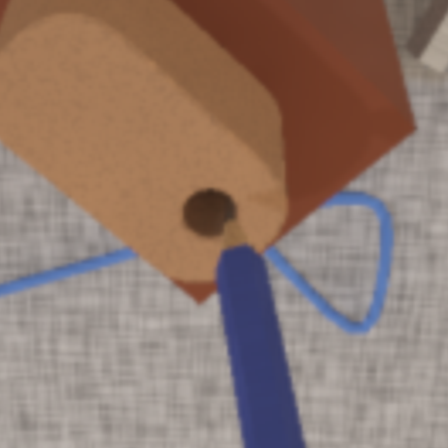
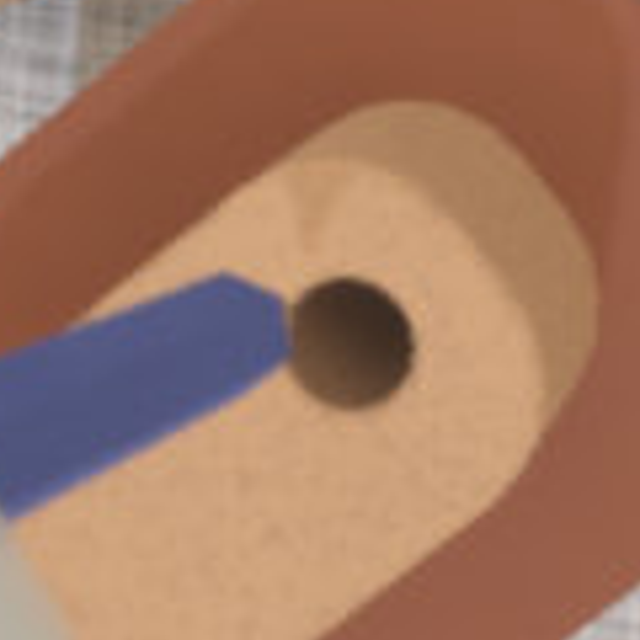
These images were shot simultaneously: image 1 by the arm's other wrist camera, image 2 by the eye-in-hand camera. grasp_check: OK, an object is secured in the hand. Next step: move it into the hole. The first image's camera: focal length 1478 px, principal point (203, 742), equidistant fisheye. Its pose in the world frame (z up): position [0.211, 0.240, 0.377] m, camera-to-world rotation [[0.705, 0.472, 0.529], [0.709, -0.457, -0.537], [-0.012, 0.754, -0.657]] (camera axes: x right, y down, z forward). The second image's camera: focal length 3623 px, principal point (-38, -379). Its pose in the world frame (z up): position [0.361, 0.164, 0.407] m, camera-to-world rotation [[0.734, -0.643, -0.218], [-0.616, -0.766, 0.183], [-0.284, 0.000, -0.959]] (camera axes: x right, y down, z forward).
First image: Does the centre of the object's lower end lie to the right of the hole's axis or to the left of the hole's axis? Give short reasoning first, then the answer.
Leading end at (229, 213), hole at (210, 214)
Gap along the axis ≈ 5.8 mm
Pushed straight in, it lands at (229, 197)
Its miss has a component of 19.3 px to the right
Scale that way ≈ 6.11 px/mm
Offset = 19.3 / 6.11 = 3.2 mm
So: right
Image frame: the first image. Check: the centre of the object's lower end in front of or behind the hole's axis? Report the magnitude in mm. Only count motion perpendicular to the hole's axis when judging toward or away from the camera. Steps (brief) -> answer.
The first image: leading end at (229, 213), hole at (210, 214)
The second image: leading end at (286, 308), hole at (347, 345)
Let g be the gap along the axis, d the offset away from the first image's camera, and s the offset to the right in the first image
s ≈ 3.2 mm
In the first image it looks -0.2 mm out along the axis: 0.48 g + 0.88 d - 0.01 s = -0.2
In the second image it looks 1.1 mm out along the axis: 0.26 g - 0.59 d - 0.76 s = 1.1
Solving: g = 5.9 mm, d = -3.4 mm
So: in front, 3.4 mm
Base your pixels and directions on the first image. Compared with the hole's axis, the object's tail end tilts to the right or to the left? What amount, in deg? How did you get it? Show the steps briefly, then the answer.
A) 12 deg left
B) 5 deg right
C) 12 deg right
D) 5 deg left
Leading end at (229, 213)
50 mm back along its center line: (263, 390)
If it were straight, that would be at (230, 393)
The difference has a component of 33.3 px to the right
At about 7.5 px/mm, that's 33.3 / 7.5 = 4.4 mm
Its tail end leans asin(4.4 / 50) = 5° that way, so its leading end points to the left
So: B
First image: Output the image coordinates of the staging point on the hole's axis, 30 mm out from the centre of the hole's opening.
(208, 311)
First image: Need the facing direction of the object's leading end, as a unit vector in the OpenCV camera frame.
[-0.08, -0.75, 0.66]
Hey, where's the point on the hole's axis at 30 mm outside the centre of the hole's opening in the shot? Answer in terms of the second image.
(257, 439)
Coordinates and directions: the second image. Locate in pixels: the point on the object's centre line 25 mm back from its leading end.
(205, 346)
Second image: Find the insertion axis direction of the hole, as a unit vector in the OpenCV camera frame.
[0.28, 0.00, 0.96]
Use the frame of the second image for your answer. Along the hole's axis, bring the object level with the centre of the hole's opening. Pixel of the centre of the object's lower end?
(303, 293)
